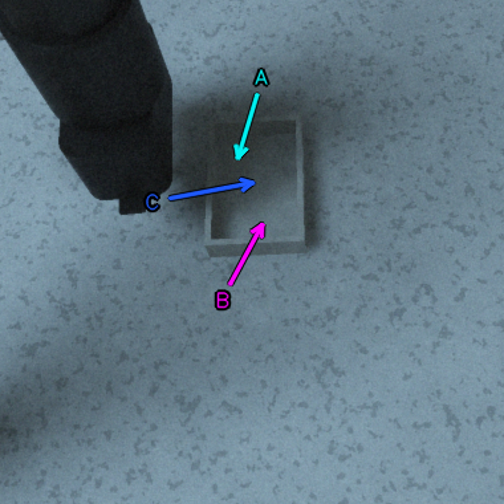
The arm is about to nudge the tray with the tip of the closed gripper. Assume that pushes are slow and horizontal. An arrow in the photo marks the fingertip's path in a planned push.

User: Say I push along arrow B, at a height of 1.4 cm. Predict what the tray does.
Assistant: It slides, and turns counterclockwise by about 10° (seen from above).
